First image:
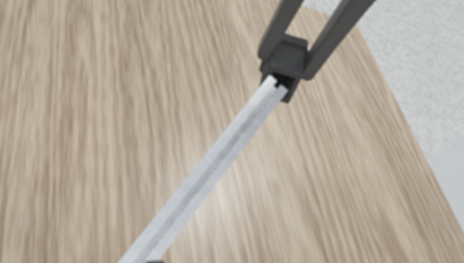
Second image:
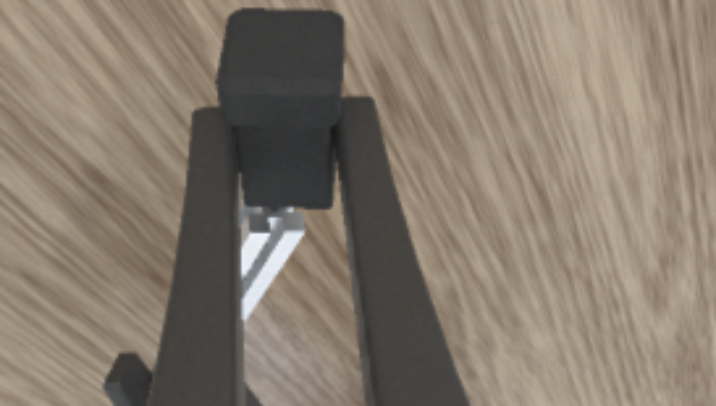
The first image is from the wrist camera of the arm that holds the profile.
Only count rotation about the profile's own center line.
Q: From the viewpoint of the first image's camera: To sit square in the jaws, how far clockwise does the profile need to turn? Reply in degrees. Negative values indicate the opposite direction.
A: -20

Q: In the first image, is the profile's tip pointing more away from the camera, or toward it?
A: away

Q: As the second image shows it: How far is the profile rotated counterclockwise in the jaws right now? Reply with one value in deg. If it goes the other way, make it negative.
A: 20
